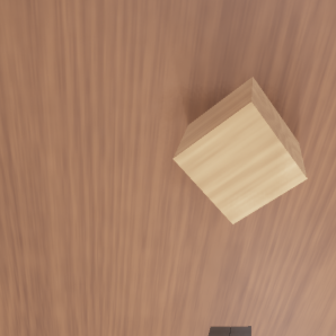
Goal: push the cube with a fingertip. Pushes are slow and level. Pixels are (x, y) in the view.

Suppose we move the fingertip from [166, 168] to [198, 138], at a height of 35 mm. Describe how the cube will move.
It slides, and turns clockwise by about 25° (seen from above).
